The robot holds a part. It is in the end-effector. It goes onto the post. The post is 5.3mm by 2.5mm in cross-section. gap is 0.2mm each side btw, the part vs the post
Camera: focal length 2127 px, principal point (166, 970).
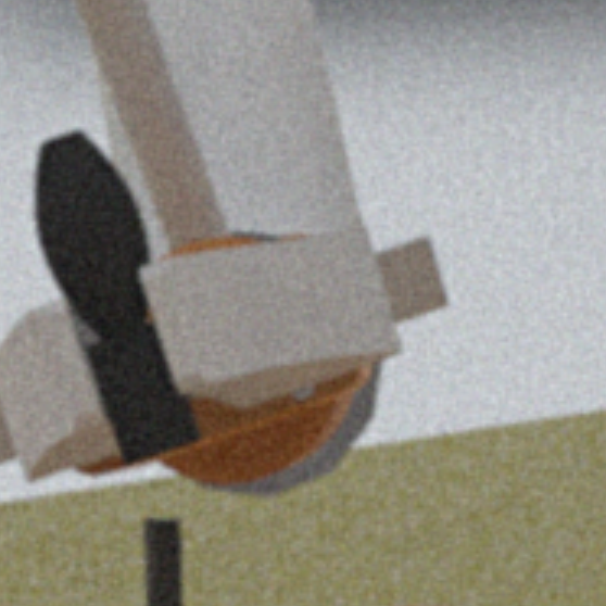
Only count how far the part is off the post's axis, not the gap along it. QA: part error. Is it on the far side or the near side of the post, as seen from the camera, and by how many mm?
Far side, 8 mm
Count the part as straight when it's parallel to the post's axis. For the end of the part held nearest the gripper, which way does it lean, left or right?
left
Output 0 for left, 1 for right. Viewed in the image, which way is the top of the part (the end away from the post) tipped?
0
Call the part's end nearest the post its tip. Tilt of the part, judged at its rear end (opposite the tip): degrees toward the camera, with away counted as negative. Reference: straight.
-12°
